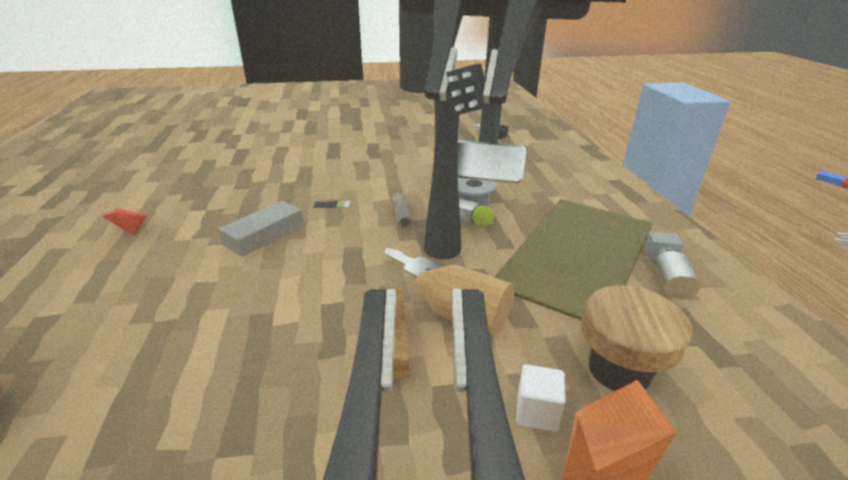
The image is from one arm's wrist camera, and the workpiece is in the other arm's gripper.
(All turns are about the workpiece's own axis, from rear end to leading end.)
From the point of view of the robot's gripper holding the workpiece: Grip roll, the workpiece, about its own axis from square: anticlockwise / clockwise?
Clockwise
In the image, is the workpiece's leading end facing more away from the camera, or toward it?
Toward
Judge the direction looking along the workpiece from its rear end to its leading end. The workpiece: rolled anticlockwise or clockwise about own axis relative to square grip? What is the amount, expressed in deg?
Clockwise, 18 deg
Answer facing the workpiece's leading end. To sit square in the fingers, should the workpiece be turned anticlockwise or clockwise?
Clockwise
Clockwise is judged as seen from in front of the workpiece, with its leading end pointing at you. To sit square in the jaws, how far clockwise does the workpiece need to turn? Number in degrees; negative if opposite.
18
